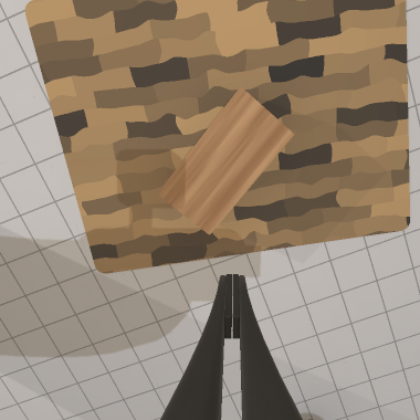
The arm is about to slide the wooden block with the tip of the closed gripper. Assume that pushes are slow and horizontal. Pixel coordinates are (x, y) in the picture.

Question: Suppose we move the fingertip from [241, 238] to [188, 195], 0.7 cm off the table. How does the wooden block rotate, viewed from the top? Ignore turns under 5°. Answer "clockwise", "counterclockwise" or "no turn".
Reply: clockwise

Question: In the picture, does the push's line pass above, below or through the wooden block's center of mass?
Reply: Below it

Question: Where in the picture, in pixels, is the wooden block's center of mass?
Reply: [224, 162]
